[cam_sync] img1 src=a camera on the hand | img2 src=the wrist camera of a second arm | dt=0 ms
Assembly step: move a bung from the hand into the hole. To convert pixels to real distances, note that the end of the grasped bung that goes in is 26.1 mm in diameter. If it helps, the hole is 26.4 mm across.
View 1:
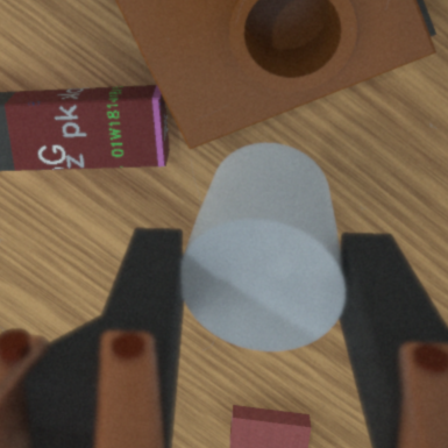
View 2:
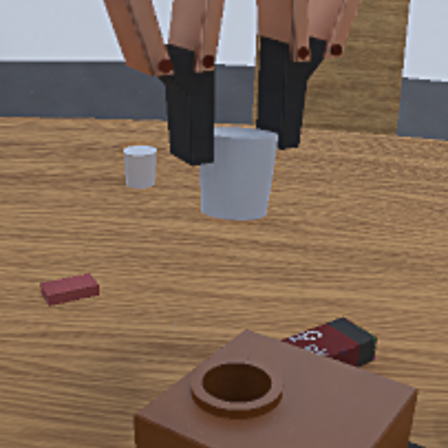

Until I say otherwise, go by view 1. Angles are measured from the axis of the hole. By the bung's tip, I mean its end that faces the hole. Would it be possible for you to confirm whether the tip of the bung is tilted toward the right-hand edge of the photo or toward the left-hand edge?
It is tilted toward the right-hand edge.
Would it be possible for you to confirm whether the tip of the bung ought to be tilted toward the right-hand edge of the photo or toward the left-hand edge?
It ought to be tilted toward the left-hand edge.
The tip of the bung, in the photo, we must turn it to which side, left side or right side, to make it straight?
left
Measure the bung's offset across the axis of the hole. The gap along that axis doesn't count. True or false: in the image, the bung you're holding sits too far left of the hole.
True
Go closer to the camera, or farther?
Closer.
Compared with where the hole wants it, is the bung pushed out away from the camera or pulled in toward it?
Pushed out
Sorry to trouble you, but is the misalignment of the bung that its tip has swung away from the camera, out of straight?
No
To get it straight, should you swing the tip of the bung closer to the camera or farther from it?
farther
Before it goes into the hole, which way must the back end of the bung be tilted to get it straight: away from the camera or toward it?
The back end must be tilted 4° toward the camera.
